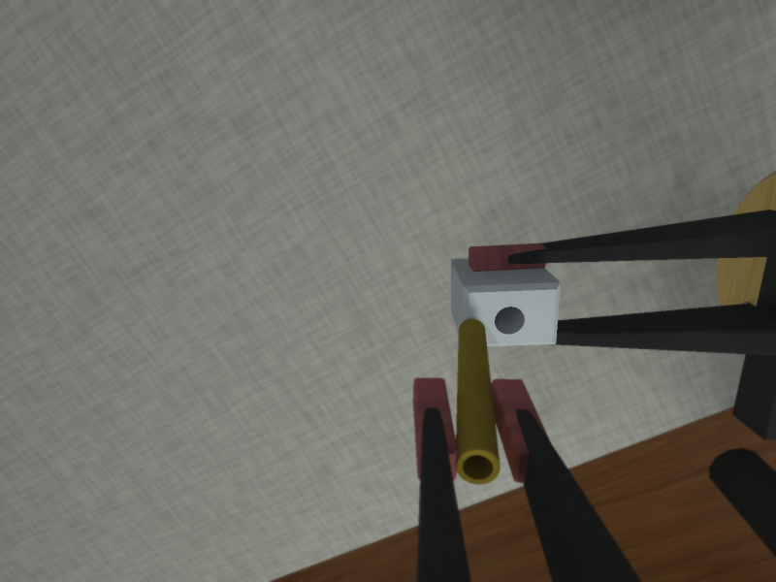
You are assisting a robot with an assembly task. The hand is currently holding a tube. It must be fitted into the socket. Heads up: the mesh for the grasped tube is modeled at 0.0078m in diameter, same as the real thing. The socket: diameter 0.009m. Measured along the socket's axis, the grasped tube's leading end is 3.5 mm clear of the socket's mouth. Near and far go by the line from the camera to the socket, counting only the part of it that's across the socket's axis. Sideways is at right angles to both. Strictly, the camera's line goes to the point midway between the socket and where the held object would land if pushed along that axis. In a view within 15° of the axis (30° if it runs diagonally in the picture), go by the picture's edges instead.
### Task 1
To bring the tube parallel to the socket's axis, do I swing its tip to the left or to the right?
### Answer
left

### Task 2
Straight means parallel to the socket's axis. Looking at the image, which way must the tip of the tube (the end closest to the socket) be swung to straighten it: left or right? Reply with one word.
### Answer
left

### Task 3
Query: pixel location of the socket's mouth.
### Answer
(509, 320)

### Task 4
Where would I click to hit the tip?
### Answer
(471, 330)

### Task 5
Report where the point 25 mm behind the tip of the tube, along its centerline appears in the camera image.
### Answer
(473, 371)

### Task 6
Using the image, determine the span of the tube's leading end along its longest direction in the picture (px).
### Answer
27 px

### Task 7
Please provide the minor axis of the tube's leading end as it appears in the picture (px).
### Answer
24 px

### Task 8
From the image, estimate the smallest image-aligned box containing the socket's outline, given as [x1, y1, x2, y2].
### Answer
[494, 306, 524, 334]

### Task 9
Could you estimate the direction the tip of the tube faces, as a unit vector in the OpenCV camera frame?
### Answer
[0.15, -0.32, 0.93]

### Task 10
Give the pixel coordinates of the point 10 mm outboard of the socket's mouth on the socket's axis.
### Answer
(517, 334)

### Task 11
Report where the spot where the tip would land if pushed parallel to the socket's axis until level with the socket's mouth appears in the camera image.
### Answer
(470, 326)

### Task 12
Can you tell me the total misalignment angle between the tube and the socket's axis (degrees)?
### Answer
8°
